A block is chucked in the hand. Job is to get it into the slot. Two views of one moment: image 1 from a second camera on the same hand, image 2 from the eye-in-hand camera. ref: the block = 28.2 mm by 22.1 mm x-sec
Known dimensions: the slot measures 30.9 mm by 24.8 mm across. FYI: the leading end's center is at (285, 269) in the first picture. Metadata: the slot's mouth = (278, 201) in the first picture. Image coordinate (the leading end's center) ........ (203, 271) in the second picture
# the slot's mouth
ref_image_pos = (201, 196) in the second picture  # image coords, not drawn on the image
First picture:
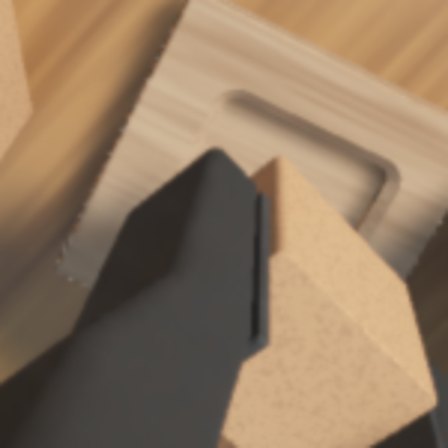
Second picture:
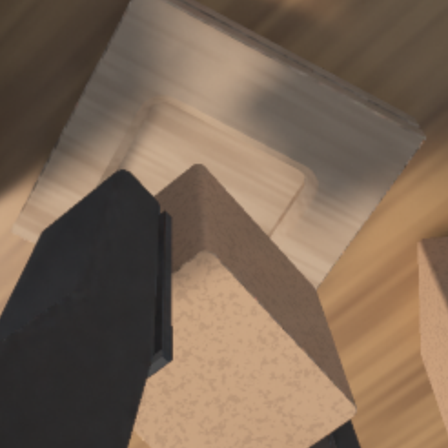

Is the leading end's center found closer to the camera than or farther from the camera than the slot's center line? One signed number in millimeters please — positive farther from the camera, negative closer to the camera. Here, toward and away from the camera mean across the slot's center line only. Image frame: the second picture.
-0.7

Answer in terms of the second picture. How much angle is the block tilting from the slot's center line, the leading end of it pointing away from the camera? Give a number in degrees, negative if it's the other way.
4.6

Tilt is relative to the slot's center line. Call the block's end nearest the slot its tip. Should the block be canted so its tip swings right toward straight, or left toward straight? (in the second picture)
Right

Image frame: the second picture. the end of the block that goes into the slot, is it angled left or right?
left

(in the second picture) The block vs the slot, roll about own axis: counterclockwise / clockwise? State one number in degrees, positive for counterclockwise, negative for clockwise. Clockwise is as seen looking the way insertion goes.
-21.6

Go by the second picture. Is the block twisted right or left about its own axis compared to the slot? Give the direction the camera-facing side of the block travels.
right

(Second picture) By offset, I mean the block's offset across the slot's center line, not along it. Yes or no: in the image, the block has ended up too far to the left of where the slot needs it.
No

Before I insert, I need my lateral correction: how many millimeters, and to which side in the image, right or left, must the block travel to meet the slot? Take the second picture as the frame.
1.2 mm, left
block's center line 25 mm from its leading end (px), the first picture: (289, 382)
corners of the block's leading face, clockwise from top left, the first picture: (157, 246), (280, 151), (409, 288), (289, 370)
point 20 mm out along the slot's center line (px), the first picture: (291, 253)
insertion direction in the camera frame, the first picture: [-0.08, -0.18, 0.98]
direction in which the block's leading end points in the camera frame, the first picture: [0.00, -0.25, 0.97]
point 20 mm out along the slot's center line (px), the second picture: (196, 260)
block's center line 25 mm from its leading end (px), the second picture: (212, 383)
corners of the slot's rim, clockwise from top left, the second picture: (157, 101), (312, 181), (242, 284), (95, 210)
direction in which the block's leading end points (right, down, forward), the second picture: [0.00, -0.25, 0.97]
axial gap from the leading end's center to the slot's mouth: 23.9 mm
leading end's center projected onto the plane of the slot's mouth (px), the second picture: (208, 193)
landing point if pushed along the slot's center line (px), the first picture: (270, 205)
